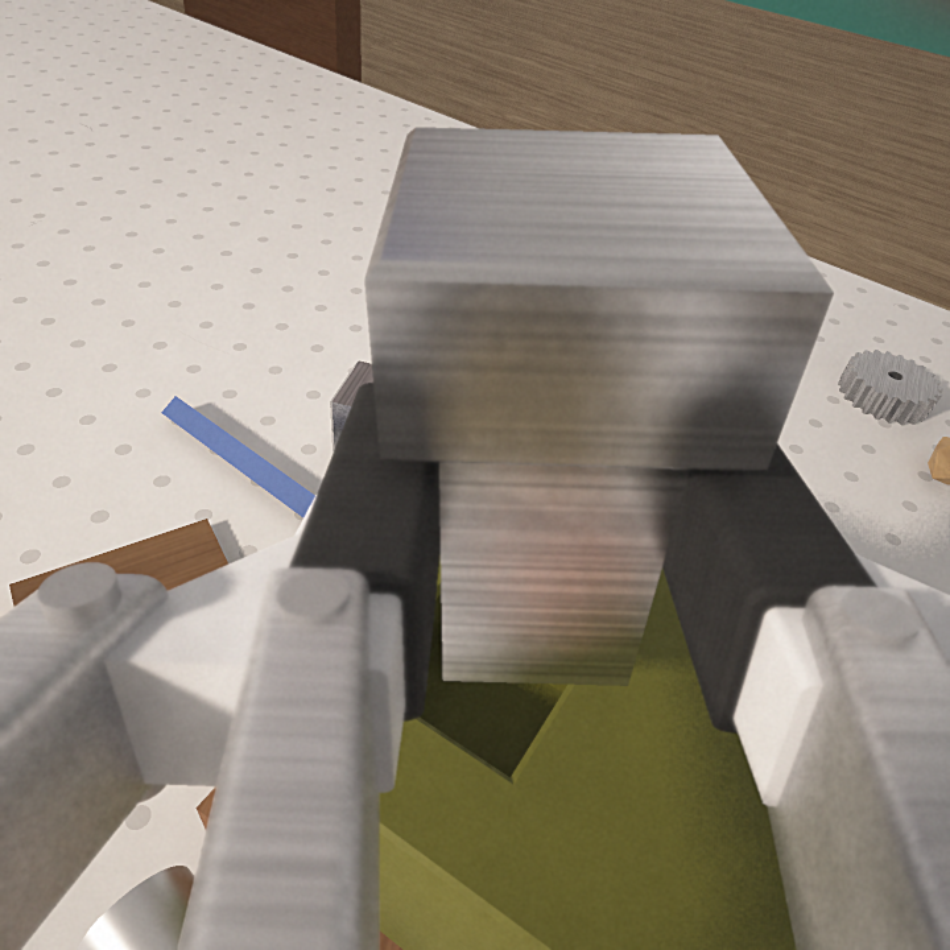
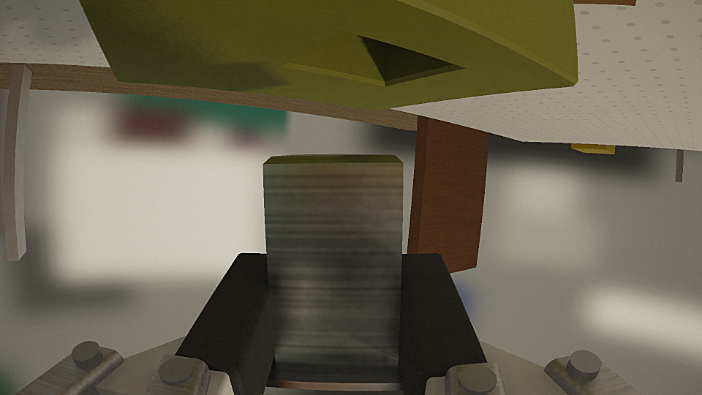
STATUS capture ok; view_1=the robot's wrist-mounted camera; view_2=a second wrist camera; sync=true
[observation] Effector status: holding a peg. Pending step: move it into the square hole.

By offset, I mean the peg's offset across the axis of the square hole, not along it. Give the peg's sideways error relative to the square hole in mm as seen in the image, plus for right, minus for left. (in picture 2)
-5.0 mm
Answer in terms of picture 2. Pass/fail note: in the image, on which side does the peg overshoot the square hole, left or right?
Left
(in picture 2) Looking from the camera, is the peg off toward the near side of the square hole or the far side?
Near side
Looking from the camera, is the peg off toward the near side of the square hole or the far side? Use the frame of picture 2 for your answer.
Near side
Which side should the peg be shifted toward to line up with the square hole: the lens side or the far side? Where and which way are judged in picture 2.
the far side
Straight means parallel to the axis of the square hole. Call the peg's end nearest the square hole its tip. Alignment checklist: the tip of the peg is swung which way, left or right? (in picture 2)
left
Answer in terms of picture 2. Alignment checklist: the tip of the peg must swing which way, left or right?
right
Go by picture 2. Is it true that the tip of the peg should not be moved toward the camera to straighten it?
Yes
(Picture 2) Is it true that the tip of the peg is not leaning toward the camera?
No
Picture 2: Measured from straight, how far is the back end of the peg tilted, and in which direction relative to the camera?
3°, away from the camera
